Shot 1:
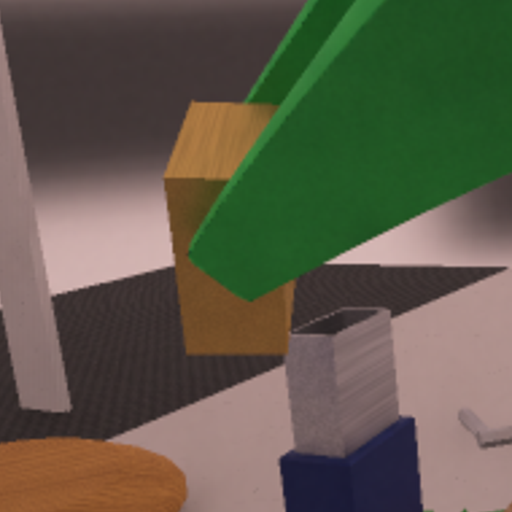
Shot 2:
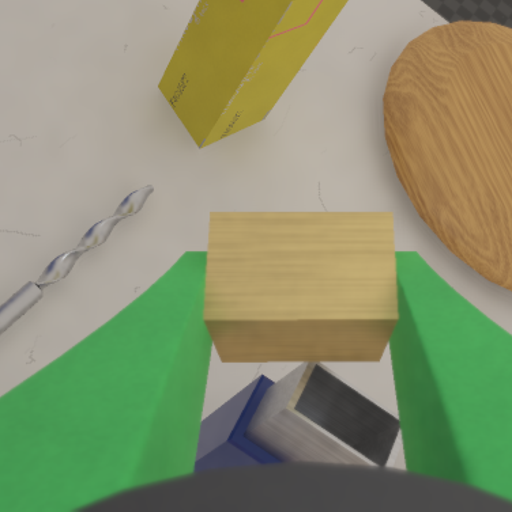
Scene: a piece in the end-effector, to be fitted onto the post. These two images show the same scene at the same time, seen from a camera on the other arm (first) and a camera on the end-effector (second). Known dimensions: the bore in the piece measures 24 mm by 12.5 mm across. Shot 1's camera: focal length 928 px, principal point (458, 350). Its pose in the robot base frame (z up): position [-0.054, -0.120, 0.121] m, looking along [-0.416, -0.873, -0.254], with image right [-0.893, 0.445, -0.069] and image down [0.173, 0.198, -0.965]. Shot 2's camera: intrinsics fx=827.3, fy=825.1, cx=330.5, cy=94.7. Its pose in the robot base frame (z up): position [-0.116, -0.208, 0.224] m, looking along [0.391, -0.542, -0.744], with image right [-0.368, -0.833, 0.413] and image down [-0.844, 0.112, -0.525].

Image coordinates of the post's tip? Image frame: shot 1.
(338, 321)
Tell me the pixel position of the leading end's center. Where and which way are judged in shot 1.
(245, 307)
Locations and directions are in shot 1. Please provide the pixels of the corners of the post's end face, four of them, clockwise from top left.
(281, 335), (343, 308), (390, 309), (332, 337)
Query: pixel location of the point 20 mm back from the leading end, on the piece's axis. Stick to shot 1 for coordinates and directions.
(237, 206)
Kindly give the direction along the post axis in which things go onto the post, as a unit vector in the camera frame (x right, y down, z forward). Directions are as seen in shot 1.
[0.07, 0.96, 0.25]
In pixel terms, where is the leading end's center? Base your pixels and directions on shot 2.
(301, 316)
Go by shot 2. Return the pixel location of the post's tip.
(349, 415)
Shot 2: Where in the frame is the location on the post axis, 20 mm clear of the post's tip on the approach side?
(402, 386)
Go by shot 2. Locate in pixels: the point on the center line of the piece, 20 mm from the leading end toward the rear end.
(301, 285)
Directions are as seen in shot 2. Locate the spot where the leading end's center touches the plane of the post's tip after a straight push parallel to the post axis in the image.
(287, 327)
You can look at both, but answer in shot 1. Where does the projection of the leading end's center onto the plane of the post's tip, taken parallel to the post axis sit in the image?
(250, 343)
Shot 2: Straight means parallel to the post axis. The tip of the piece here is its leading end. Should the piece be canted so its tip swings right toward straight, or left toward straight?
Left
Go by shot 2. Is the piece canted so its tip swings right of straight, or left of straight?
Right
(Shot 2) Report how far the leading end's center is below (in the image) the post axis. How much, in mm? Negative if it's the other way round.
-14.5
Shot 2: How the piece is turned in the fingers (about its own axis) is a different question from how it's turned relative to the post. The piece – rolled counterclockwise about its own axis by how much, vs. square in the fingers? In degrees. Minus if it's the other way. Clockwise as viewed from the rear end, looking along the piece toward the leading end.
0
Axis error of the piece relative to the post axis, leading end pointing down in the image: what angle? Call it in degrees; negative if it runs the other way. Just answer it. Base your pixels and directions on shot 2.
-7
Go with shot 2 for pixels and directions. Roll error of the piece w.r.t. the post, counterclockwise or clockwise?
Counterclockwise
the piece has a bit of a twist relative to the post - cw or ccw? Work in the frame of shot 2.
ccw
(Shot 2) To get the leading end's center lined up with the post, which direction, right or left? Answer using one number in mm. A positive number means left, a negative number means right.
-12.5
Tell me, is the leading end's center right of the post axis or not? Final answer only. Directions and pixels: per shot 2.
No
